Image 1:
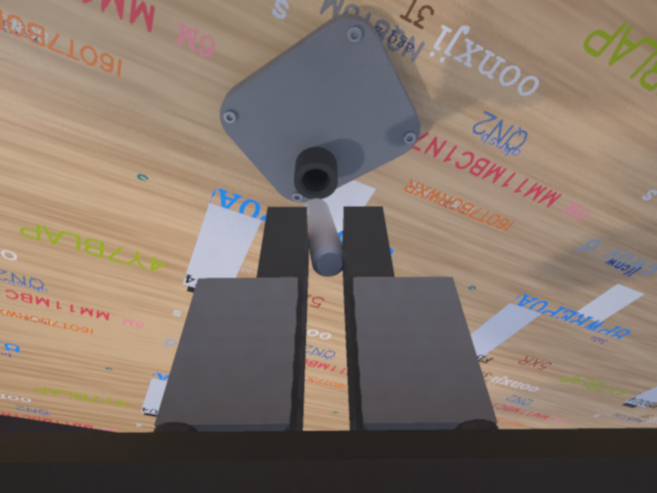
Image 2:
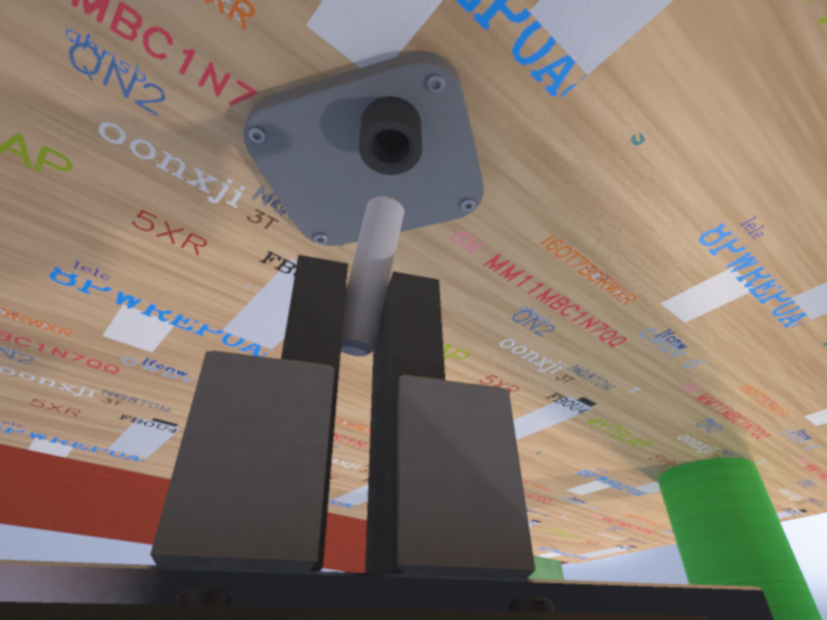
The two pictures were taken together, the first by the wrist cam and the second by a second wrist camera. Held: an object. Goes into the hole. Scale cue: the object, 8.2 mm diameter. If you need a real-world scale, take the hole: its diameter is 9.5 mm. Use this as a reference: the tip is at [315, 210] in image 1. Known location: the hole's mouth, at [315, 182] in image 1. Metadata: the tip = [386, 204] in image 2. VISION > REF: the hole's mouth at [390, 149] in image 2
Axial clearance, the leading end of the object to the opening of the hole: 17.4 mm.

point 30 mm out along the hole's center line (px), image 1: [314, 242]
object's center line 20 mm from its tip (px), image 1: [322, 237]
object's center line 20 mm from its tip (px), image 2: [367, 285]
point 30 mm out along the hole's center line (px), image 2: [388, 238]
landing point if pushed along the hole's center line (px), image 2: [387, 155]
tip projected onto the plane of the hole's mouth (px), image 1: [316, 177]

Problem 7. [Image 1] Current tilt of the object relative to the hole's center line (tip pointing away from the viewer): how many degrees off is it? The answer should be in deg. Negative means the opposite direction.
18

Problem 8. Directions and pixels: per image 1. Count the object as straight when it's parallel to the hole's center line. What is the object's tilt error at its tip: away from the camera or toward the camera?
The tip is off by 18° away from the camera.

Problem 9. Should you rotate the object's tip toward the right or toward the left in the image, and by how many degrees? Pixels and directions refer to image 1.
Toward the right, 6°

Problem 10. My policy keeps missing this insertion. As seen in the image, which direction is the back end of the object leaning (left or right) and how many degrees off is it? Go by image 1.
Right, 6 degrees

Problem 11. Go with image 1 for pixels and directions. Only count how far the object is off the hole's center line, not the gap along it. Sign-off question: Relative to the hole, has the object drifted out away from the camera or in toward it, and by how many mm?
In toward the camera, 1.9 mm

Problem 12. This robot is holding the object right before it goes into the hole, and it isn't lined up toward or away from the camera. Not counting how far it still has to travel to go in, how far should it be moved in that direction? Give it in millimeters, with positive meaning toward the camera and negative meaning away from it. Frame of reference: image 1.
-1.9 mm

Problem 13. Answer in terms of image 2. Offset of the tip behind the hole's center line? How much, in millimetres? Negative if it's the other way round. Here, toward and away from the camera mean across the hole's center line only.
1.8

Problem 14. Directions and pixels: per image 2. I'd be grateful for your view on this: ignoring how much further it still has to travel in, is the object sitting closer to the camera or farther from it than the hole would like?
farther
